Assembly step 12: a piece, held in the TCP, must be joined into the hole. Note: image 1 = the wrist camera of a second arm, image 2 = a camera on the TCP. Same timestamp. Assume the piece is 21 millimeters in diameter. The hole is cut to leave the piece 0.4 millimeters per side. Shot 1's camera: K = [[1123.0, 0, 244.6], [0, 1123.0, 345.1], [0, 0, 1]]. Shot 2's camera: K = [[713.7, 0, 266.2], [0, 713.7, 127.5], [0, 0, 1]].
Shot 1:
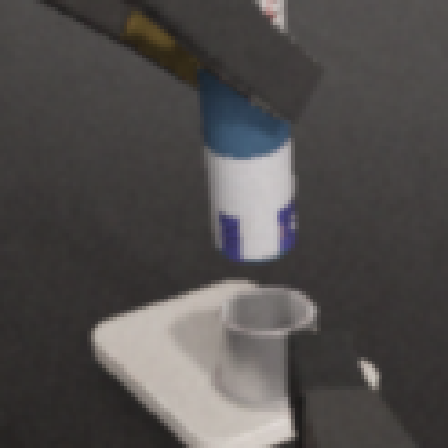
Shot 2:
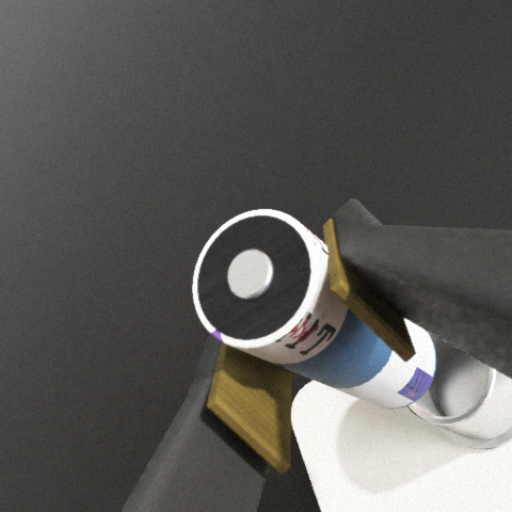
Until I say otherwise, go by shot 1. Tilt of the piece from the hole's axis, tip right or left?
right

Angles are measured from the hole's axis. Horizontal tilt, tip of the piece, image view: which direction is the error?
Right

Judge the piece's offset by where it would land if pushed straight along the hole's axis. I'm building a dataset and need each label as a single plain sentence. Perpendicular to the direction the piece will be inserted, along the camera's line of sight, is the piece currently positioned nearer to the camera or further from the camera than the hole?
It is positioned further from the camera.

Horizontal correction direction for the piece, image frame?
right

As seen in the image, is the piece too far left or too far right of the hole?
Too far left

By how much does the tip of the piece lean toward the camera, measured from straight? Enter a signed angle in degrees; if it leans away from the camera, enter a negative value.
-11°

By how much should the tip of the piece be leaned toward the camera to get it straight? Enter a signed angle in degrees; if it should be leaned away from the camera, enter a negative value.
11°
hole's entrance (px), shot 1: x=266, y=309
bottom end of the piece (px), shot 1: x=255, y=238
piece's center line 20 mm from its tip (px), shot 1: x=249, y=174
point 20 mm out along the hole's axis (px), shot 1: x=264, y=241
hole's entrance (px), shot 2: x=442, y=368
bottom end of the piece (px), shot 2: x=390, y=359
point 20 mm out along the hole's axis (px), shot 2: x=405, y=348
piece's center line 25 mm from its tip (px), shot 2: x=353, y=337
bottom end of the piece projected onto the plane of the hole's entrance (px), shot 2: x=427, y=378
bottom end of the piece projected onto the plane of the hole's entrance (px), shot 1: x=256, y=302

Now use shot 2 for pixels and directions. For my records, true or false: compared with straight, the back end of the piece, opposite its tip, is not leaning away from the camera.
True
